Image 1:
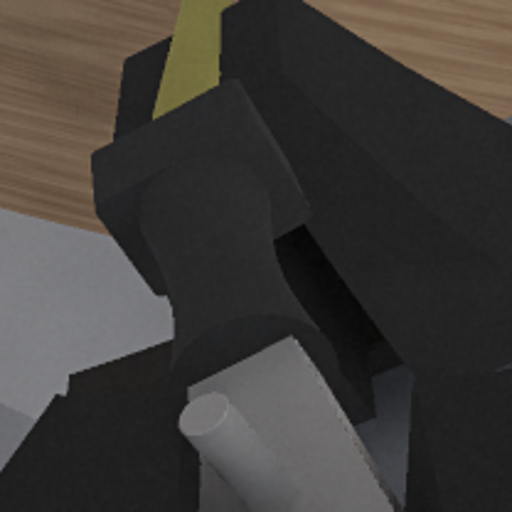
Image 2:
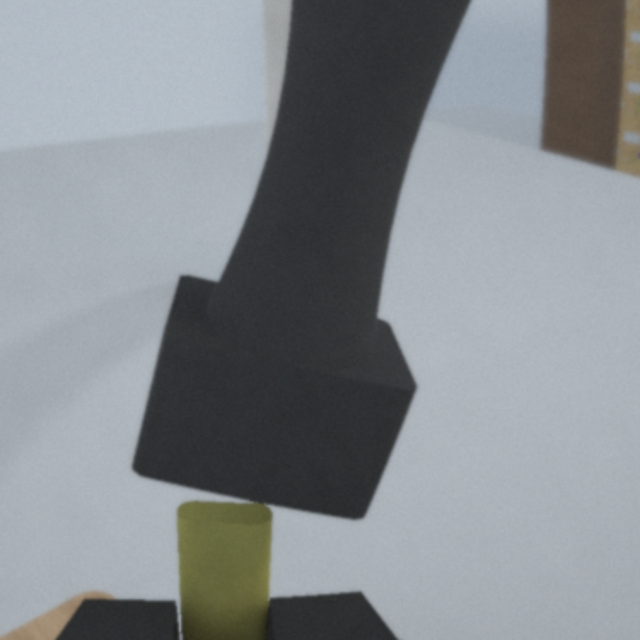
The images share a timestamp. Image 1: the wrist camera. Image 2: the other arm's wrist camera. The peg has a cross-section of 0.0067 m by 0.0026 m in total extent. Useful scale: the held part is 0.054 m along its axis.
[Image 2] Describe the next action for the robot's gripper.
Swing the held part's tail end 14° left, pivoting on its leading end. Roll it 3° clockwise, as seen from its tail end. Shift the held part 1.7 mm left. Then push it straight on.
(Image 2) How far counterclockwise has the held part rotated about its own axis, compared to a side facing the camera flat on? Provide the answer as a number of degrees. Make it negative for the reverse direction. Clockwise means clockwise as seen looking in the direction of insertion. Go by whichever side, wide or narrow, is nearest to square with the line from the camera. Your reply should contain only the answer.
9
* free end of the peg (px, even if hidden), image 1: (179, 139)
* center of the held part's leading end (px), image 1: (190, 160)
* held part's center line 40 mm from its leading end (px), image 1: (280, 463)
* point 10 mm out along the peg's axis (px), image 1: (166, 200)
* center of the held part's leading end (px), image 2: (250, 456)
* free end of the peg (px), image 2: (224, 512)
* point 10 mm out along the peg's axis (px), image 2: (224, 388)
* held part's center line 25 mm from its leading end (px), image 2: (356, 85)
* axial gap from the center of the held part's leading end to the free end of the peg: 4.8 mm
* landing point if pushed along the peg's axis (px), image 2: (249, 512)
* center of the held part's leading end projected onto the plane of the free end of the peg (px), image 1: (195, 133)
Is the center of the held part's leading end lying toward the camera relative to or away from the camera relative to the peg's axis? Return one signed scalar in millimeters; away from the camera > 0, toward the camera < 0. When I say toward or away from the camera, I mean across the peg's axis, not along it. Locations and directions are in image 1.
-1.1
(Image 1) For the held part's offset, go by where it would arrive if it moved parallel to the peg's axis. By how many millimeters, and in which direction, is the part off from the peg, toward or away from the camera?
1.1 mm toward the camera
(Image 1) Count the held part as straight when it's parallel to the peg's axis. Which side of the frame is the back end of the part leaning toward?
Right
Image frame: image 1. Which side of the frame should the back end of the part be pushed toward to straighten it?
Left
